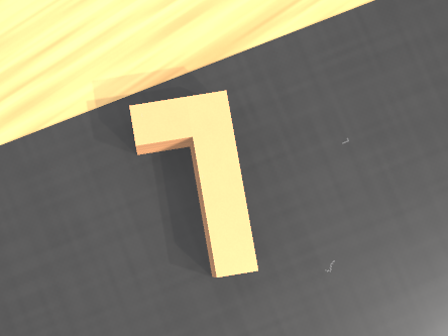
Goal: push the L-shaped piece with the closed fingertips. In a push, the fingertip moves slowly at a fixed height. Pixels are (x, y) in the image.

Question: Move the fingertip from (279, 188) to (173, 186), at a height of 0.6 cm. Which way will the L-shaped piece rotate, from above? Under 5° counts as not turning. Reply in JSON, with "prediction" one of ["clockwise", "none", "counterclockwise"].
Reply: {"prediction": "clockwise"}
